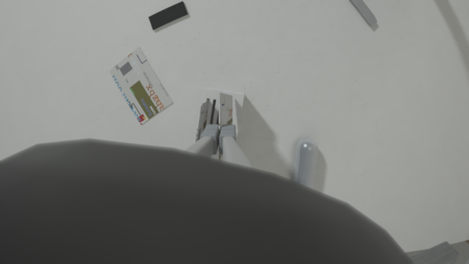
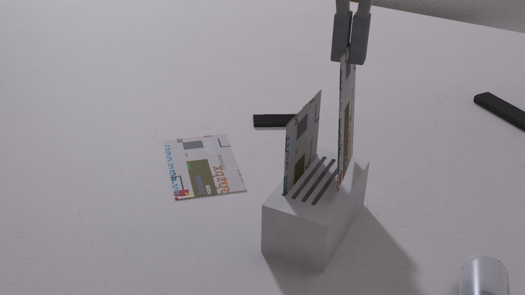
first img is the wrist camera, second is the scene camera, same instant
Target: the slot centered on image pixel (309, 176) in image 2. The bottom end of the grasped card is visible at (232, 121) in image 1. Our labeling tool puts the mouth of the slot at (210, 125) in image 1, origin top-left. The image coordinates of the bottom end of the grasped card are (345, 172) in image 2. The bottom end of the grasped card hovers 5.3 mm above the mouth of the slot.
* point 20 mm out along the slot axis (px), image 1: (208, 129)

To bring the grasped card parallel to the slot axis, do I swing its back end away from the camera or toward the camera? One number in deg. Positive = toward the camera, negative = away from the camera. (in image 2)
7

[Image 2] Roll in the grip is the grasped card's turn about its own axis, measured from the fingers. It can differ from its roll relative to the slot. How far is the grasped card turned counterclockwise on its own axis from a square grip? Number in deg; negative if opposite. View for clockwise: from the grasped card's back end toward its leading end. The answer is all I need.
0
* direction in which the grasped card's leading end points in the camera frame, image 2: [0.03, 0.91, 0.42]
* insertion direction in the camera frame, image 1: [0.00, -0.24, 0.97]
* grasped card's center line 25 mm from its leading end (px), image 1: (229, 124)

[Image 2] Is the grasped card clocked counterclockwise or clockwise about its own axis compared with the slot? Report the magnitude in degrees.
counterclockwise, 9°

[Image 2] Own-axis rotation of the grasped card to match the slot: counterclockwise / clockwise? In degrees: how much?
clockwise, 9°
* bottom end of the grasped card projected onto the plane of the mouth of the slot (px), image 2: (344, 178)
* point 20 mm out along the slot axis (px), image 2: (311, 151)

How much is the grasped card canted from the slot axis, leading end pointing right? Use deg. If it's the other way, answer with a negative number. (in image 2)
4
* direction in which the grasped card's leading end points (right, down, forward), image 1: [0.08, -0.14, 0.99]
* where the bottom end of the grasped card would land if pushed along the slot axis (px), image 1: (232, 120)

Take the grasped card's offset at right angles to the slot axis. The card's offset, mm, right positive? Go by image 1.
22.5 mm

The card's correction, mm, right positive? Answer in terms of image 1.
-22.5 mm
